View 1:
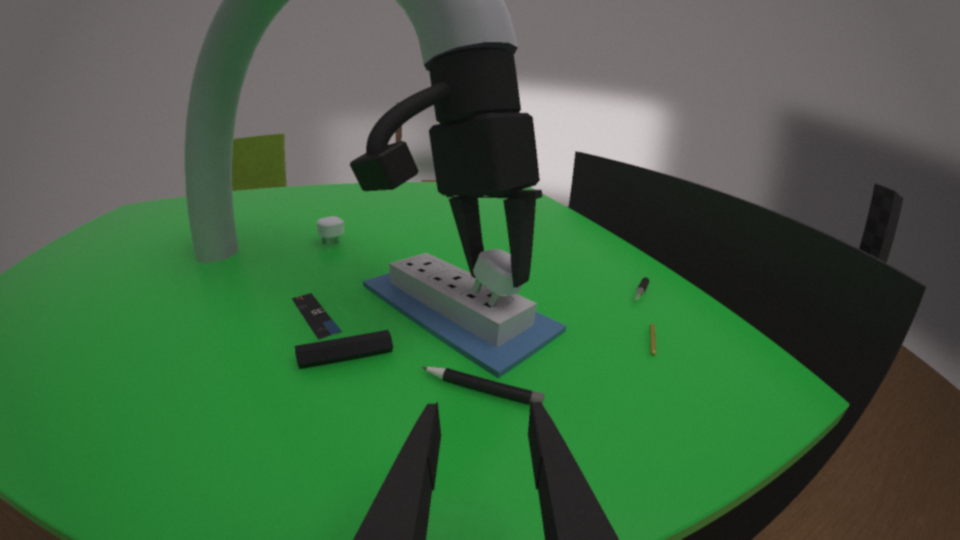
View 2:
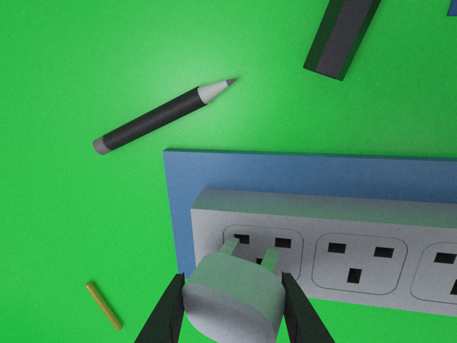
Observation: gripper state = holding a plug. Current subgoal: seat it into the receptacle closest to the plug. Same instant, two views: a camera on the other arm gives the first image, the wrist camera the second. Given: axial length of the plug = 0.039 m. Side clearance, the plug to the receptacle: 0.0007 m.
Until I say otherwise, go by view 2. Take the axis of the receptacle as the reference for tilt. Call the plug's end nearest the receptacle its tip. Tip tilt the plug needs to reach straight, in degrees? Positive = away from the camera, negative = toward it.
+9°
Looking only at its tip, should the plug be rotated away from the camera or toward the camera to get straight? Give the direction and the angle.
Away from the camera, 9°
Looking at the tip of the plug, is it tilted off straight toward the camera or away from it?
Toward
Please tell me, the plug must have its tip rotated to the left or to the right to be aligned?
To the left.
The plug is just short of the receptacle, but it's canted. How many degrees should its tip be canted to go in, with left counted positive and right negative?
+14°
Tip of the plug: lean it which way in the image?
Left
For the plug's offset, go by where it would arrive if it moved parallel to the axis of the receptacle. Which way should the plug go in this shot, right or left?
It should go right.
